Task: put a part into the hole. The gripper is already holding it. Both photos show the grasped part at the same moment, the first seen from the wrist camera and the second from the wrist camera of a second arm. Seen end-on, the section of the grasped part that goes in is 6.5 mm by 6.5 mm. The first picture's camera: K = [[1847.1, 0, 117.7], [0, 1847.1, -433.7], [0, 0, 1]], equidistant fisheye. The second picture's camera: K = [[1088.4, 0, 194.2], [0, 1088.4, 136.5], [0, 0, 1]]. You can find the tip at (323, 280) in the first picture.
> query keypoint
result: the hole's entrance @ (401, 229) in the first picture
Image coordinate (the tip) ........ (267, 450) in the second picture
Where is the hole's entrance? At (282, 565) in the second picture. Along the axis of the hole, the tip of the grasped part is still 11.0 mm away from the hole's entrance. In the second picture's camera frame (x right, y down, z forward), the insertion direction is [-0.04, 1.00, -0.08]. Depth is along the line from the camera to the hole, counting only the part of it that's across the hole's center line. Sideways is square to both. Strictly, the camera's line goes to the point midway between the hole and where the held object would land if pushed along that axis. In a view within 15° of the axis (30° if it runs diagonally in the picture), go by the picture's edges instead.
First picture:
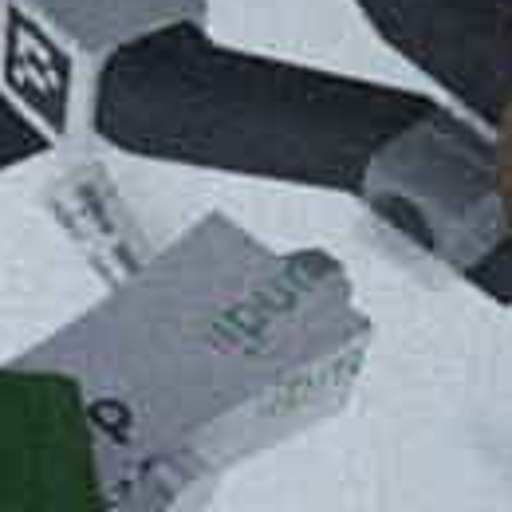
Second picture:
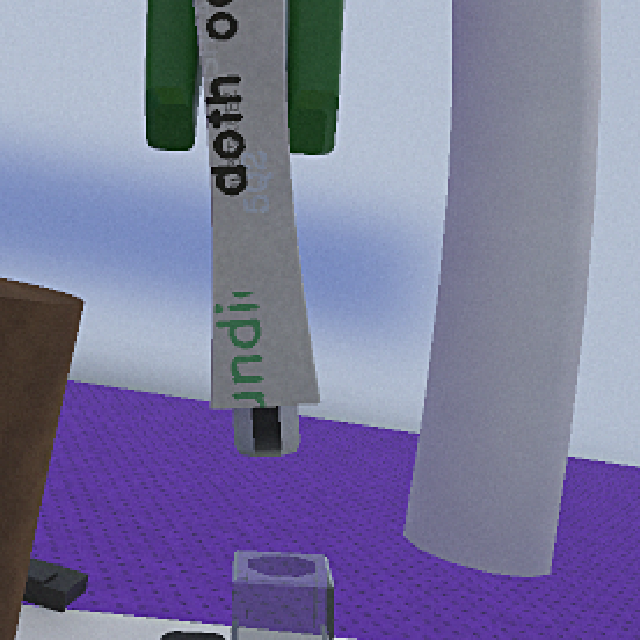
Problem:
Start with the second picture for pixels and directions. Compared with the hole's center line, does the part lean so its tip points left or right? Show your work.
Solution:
Tip at (267, 450)
30 mm back along its center line: (248, 151)
If it were straight, that would be at (276, 150)
The difference has a component of 27.9 px left
At about 9.83 px/mm, that's 27.9 / 9.83 = 2.8 mm
Its tail end leans asin(2.8 / 30) = 5° that way, so its tip points right
So: right
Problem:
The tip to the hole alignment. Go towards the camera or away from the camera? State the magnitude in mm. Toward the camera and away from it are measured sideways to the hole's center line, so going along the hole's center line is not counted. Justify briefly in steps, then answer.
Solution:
The second picture: tip at (267, 450), hole at (282, 565)
The first picture: tip at (323, 280), hole at (401, 229)
Let g be the gap along the axis, d the offset away from the second picture's camera, and s the offset to the right in the second picture
s ≈ -1.7 mm
In the second picture it looks 10.5 mm out along the axis: 0.96 g + 0.28 d = 10.5
In the first picture it looks -0.6 mm across the axis (down is positive): 0.91 d + 0.41 s = -0.6
Solving: g = 10.9 mm, d = 0.1 mm
So: towards, 0.1 mm
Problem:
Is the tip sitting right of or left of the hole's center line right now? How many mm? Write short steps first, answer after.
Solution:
Tip at (267, 450), hole at (282, 565)
Gap along the axis ≈ 11.0 mm
Pushed straight in, it lands at (264, 564)
Its miss has a component of 17.5 px left
Scale that way ≈ 10.18 px/mm
Offset = 17.5 / 10.18 = 1.7 mm
So: left, 1.7 mm
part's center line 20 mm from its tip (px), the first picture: (150, 393)
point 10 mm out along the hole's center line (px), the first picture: (325, 287)
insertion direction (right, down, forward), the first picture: [0.71, -0.24, 0.67]
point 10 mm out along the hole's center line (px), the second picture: (284, 461)
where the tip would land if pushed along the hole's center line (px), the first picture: (407, 216)
